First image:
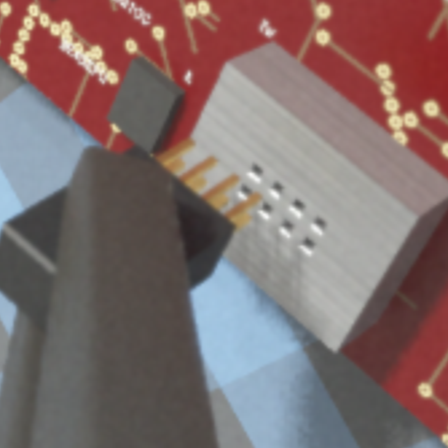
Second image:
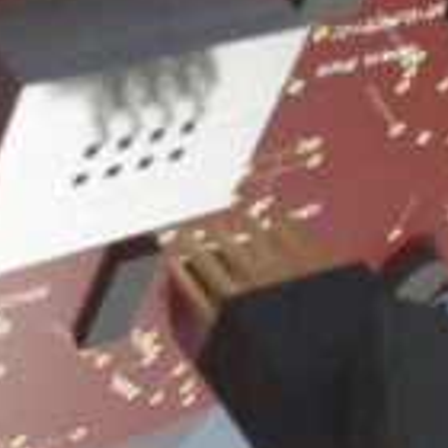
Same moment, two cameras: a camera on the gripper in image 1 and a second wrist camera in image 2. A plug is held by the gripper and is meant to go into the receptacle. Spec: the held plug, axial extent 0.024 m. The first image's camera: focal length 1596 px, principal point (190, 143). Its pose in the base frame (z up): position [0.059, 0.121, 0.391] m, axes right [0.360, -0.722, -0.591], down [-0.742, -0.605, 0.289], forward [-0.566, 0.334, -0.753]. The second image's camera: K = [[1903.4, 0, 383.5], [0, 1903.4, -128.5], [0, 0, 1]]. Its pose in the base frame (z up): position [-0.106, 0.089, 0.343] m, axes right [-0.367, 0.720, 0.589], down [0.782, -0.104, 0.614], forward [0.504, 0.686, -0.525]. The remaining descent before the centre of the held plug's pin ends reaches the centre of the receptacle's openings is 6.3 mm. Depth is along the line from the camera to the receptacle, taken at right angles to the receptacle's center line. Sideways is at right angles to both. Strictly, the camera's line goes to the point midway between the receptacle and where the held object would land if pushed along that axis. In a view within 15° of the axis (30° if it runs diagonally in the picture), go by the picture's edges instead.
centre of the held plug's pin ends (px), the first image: (219, 180)
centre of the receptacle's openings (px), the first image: (281, 208)
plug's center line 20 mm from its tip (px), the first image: (75, 275)
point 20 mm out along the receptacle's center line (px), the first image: (145, 288)
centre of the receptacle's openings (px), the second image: (135, 153)
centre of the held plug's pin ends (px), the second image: (223, 237)
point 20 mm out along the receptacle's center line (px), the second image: (312, 388)
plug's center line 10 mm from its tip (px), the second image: (308, 349)
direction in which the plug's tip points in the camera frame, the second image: [-0.57, -0.58, 0.58]
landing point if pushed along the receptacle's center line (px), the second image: (172, 169)
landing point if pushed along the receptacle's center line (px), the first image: (260, 158)
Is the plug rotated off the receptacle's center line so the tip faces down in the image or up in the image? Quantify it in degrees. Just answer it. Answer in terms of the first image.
up, 4°
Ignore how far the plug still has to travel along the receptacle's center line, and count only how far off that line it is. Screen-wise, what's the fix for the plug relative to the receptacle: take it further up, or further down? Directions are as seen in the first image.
Take it further down on the screen.
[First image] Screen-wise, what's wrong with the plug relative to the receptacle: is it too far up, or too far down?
It's too far up on the screen.
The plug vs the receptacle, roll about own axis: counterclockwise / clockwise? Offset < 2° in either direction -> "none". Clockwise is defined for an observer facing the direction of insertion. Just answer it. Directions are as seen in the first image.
none
